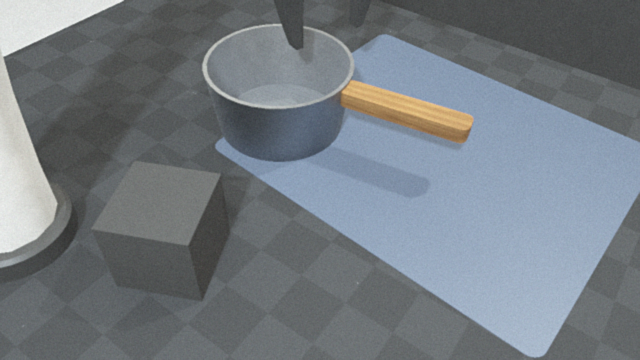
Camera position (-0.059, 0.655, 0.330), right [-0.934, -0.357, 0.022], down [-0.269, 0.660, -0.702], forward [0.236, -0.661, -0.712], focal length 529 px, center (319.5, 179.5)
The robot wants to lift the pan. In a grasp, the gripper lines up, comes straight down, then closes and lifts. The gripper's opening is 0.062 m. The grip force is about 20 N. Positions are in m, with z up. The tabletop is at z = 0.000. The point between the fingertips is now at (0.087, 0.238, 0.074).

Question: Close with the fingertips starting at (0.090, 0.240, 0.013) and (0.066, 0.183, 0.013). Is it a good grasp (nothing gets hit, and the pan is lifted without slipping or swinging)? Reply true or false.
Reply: true
